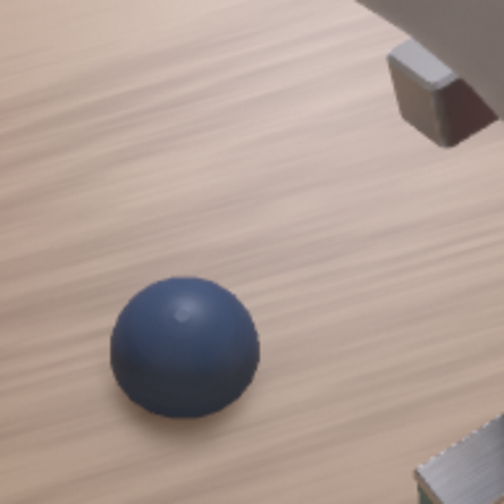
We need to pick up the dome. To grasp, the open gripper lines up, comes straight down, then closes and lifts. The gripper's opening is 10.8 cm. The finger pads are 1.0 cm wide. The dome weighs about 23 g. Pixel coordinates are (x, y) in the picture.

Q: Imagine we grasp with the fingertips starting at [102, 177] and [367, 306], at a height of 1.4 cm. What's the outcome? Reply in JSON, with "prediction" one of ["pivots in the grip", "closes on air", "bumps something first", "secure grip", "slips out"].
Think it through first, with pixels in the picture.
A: Way in: clear.
Between the pads: nothing. They close 1.3 cm to the side of it.
Answer: {"prediction": "closes on air"}
